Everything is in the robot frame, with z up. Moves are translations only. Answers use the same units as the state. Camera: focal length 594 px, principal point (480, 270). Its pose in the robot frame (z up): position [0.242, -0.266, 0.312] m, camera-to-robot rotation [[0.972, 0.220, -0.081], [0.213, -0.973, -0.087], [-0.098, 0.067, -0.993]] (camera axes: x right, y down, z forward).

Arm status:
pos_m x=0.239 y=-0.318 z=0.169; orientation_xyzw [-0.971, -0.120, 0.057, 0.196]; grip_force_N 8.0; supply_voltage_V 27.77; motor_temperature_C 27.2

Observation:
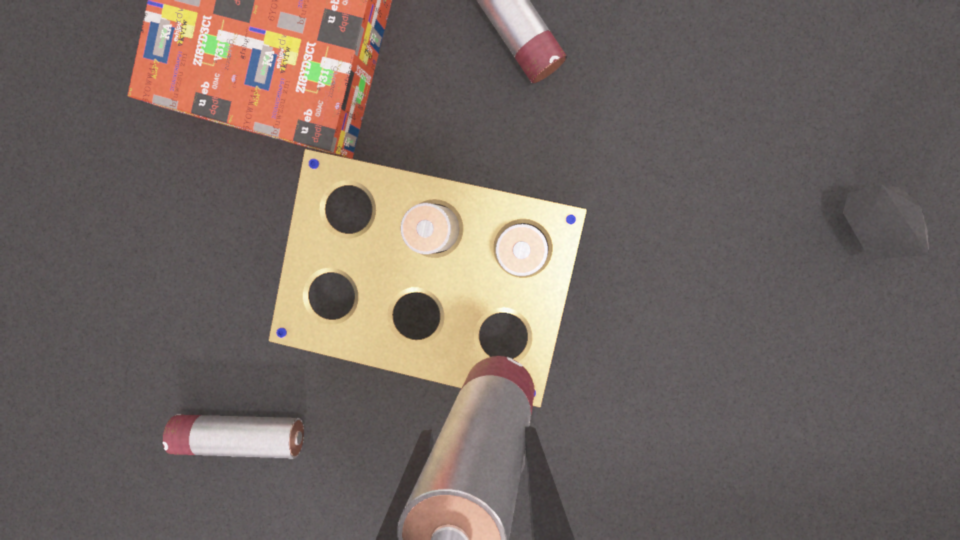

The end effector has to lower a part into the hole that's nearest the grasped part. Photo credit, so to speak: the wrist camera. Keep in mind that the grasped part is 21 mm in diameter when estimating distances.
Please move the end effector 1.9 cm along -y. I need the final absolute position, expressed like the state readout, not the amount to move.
x=0.239 y=-0.337 z=0.169
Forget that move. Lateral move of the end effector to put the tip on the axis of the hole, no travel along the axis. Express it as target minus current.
x=-0.004 y=-0.001 z=0.000
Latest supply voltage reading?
27.77 V
